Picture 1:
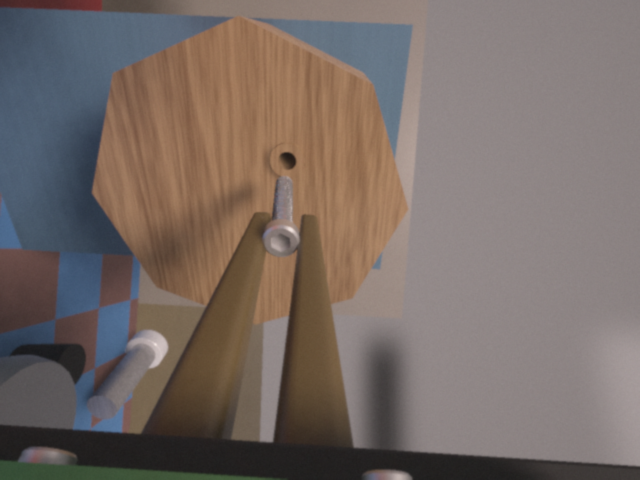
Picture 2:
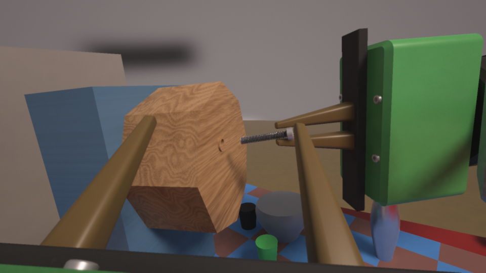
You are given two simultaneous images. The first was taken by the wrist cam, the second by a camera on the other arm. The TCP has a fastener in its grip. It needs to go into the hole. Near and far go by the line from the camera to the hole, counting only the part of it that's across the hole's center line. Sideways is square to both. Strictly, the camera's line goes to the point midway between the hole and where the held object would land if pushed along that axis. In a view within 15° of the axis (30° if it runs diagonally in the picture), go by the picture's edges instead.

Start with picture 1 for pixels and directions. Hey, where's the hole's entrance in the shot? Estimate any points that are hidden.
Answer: [287, 160]

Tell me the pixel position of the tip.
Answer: [284, 183]

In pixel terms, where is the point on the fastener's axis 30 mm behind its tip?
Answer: [281, 234]

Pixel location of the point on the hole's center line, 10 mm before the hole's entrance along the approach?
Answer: [283, 170]

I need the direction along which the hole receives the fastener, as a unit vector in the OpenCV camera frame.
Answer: [0.04, -0.47, 0.88]

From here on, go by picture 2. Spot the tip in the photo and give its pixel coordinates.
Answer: [241, 140]

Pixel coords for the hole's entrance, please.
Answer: [222, 143]

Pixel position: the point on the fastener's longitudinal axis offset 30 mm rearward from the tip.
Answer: [287, 133]

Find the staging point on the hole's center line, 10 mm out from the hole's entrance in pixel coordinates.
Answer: [237, 142]

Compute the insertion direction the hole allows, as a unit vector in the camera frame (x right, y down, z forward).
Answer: [-0.97, 0.04, 0.26]

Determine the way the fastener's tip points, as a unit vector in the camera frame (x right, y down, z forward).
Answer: [-0.96, 0.15, 0.25]

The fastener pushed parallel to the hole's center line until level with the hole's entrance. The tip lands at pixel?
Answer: [224, 141]

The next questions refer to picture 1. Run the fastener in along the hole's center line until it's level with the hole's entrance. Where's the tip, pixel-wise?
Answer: [288, 171]

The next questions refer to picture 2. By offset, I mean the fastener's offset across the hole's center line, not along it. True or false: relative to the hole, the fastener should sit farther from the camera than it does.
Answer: False

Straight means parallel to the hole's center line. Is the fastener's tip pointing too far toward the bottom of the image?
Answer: Yes

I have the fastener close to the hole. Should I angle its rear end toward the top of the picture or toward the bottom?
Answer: Bottom

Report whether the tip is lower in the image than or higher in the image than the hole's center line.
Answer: Higher

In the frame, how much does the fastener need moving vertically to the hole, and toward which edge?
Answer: 1.3 mm, toward the bottom edge
